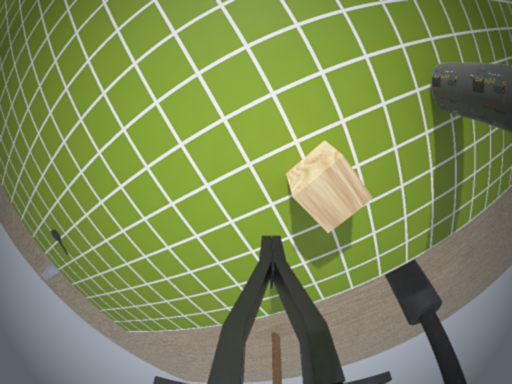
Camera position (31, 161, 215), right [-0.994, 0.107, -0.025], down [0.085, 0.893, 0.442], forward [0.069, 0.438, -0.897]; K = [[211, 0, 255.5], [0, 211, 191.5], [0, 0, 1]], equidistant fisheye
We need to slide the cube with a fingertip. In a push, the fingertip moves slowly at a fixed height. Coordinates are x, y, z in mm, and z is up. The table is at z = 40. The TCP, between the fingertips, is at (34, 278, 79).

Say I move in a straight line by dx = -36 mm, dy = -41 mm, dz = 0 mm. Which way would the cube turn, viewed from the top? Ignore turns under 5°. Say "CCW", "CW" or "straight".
CW

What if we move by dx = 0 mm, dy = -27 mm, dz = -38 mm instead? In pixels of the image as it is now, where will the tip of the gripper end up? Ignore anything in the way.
(267, 196)

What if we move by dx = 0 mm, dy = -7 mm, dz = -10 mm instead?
(269, 231)

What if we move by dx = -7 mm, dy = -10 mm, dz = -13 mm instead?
(277, 226)

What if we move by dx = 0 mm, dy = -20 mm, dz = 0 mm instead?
(268, 226)
